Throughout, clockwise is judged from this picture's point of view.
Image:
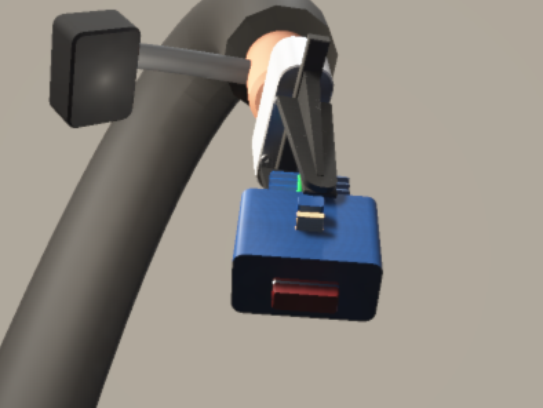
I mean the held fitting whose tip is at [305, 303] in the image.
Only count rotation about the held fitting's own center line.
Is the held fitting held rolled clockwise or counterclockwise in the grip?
counterclockwise

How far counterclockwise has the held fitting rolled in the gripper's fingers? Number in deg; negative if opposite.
9
